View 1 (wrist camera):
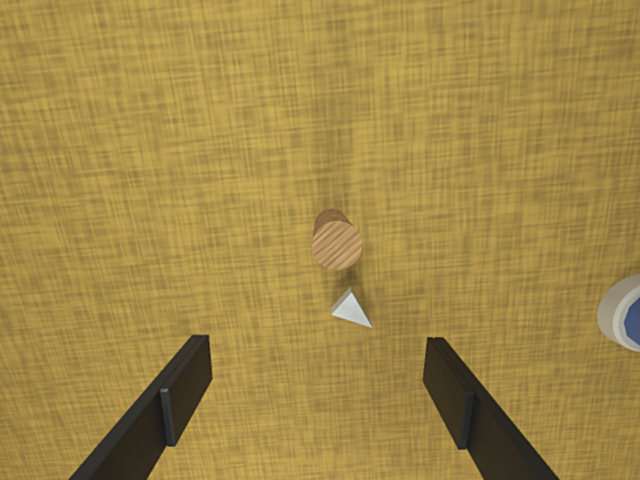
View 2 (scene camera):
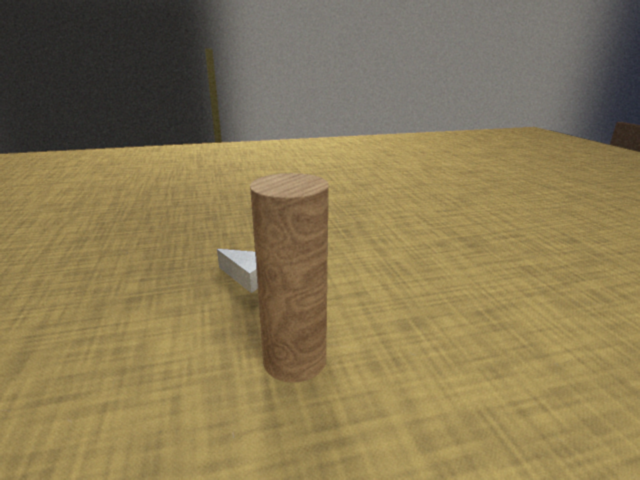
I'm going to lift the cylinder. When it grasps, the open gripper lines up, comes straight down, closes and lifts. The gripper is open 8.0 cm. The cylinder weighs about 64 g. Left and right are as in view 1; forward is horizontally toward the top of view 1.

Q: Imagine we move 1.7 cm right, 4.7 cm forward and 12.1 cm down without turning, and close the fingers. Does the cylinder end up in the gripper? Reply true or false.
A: false

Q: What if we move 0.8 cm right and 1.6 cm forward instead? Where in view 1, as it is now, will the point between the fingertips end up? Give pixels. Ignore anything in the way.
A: [339, 319]

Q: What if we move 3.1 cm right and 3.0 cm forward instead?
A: [404, 283]

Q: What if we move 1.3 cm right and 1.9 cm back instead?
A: [351, 401]

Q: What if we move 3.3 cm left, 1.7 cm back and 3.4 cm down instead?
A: [255, 344]

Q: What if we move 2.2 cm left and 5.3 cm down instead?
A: [279, 298]

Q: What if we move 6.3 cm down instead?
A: [318, 291]

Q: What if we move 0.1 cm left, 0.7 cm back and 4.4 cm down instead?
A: [317, 317]

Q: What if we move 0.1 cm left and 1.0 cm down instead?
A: [315, 342]
